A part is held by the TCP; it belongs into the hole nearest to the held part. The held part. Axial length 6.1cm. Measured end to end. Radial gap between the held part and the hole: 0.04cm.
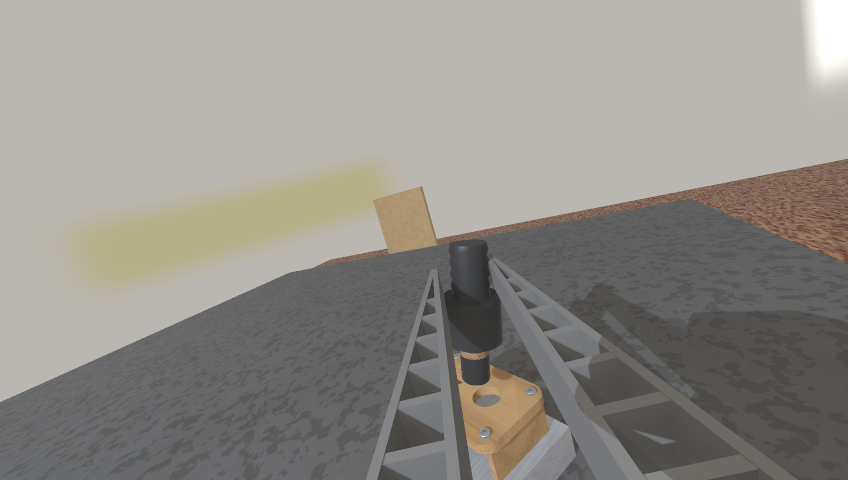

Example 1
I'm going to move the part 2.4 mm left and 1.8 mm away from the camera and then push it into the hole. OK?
No. That move goes the wrong way. Swing the part's top 11° left, pivoting on its leading end. Shift the part 2.4 mm right and 1.8 mm away from the camera. Then guide it straight in.
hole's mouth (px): (486, 396)
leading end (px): (476, 377)
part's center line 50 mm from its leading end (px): (469, 269)
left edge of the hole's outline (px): (472, 399)
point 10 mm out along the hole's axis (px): (481, 376)
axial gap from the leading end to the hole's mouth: 11.7 mm
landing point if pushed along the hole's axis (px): (482, 399)
